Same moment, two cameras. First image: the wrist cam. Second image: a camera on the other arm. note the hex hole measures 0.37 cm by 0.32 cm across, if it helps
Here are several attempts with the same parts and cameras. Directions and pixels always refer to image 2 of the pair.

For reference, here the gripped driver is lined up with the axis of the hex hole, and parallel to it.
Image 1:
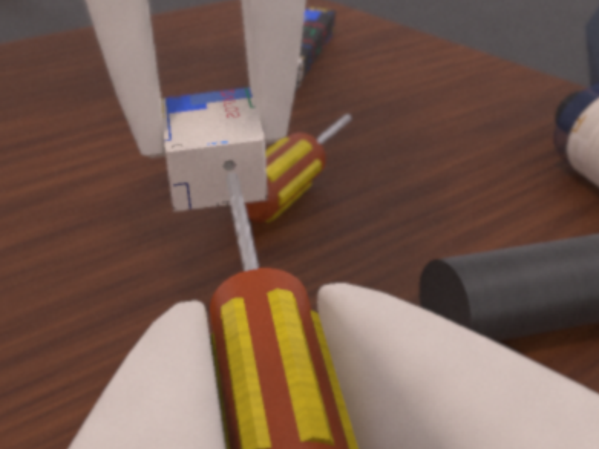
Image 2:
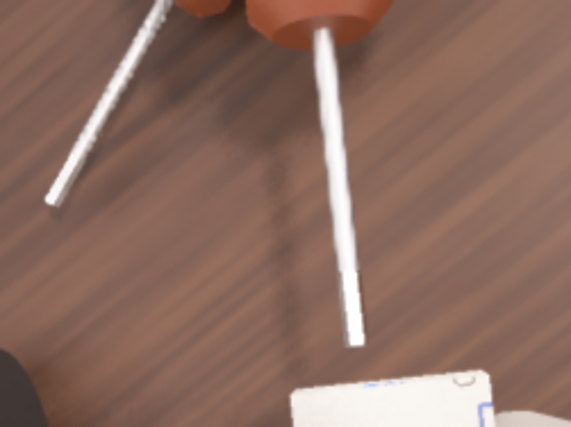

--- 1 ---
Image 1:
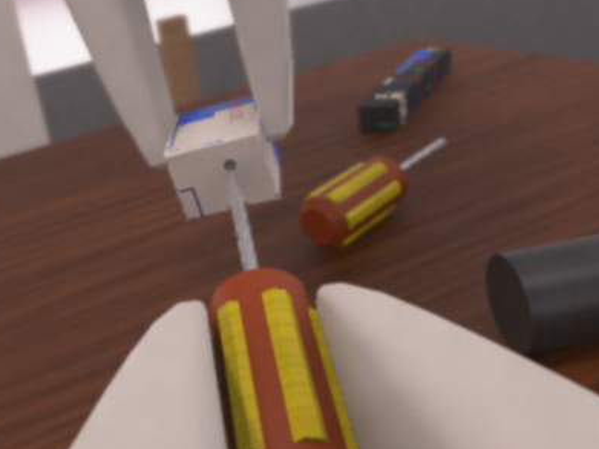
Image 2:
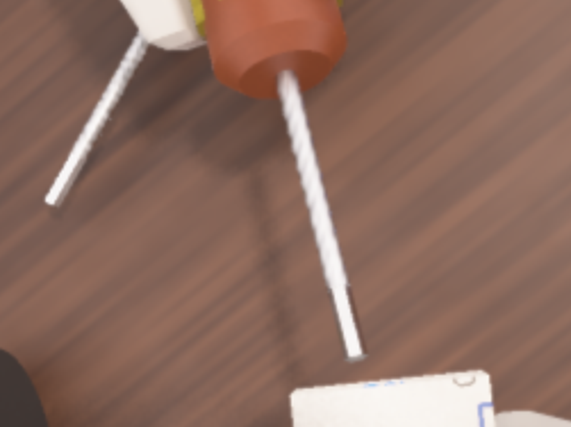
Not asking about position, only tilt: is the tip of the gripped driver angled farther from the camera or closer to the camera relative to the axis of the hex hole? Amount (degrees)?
Closer, 10 degrees
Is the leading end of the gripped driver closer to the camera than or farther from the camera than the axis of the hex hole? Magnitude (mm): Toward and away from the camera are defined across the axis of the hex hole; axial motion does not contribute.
Farther, 2 mm
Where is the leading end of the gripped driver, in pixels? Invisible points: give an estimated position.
[356, 358]
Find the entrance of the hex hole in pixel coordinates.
[361, 384]
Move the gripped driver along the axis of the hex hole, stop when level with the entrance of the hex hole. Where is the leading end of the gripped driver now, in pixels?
[359, 384]
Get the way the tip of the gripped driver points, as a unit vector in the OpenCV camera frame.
[0.22, 0.94, -0.27]

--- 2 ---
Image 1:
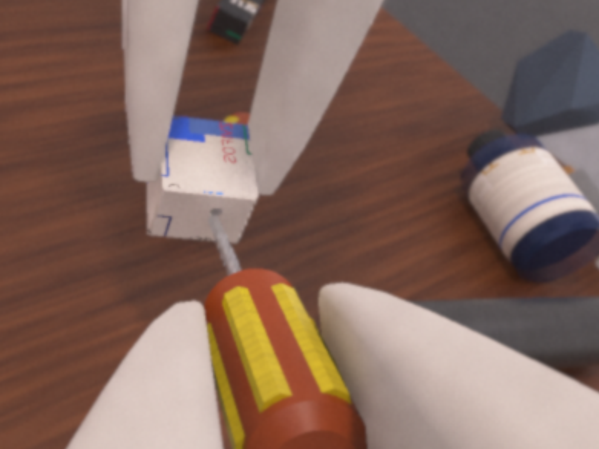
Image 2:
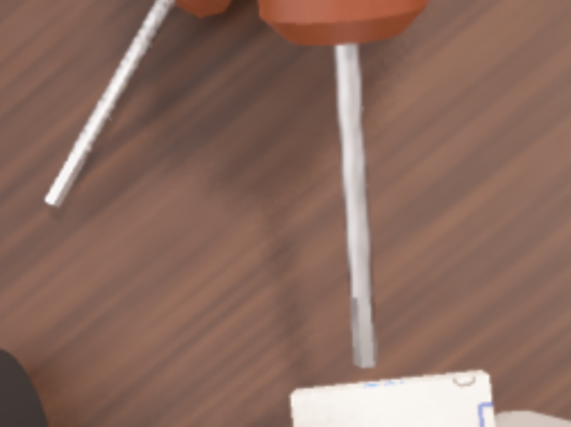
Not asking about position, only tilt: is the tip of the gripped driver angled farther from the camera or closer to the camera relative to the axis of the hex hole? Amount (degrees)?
Farther, 28 degrees
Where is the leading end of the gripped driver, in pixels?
[366, 364]
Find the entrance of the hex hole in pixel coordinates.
[361, 384]
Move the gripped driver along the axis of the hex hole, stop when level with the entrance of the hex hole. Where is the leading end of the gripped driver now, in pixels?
[368, 383]
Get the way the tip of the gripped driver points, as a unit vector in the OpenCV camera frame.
[0.08, 0.92, 0.38]

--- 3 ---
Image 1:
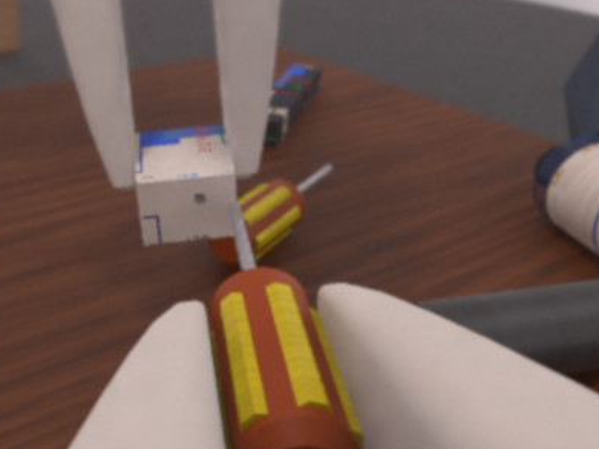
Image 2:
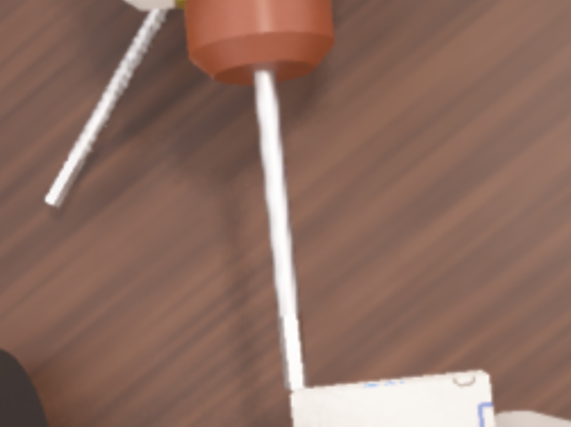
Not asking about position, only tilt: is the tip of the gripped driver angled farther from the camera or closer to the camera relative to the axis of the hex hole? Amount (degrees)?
Farther, 5 degrees
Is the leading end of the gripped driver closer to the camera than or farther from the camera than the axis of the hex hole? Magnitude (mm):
Farther, 3 mm
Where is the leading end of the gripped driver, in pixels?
[297, 389]
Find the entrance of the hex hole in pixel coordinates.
[361, 384]
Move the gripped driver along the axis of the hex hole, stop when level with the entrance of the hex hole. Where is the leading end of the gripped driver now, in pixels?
[297, 391]
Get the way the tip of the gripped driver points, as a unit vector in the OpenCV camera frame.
[0.10, 0.99, -0.01]

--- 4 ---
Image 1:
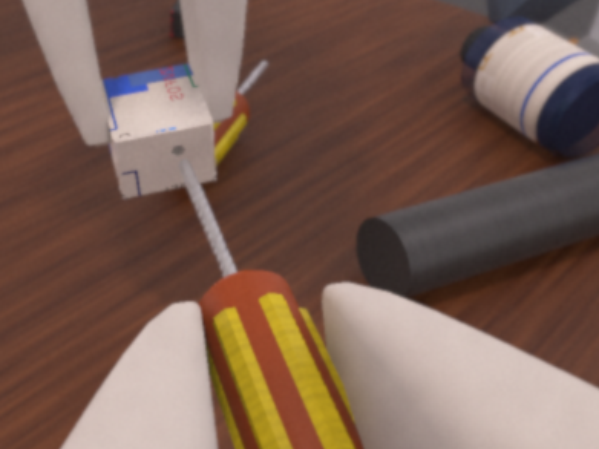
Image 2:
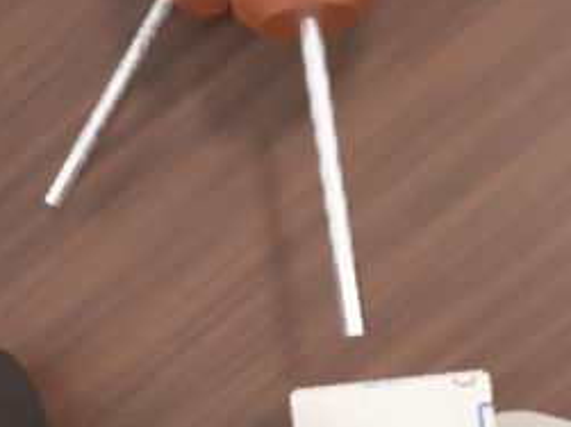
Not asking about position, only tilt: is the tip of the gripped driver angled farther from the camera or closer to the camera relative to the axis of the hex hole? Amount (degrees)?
0 degrees
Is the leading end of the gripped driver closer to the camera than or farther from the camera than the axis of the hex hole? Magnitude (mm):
Closer, 1 mm
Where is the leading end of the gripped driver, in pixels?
[355, 336]
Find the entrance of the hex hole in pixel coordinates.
[361, 384]
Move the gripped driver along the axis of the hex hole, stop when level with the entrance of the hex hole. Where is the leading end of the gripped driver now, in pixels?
[360, 384]
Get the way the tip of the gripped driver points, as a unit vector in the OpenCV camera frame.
[0.14, 0.99, -0.10]
